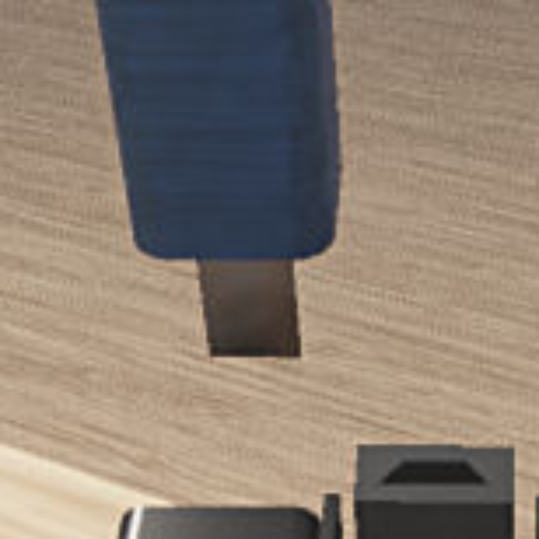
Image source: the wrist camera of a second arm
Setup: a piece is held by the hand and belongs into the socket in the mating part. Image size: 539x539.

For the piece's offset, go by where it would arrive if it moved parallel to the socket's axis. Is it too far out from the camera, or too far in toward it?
Too far out from the camera, 1.5 mm.

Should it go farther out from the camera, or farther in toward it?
Farther in toward the camera, 1.5 mm.

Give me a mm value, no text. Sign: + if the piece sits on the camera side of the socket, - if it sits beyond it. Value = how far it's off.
-1.5

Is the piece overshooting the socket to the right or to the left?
left
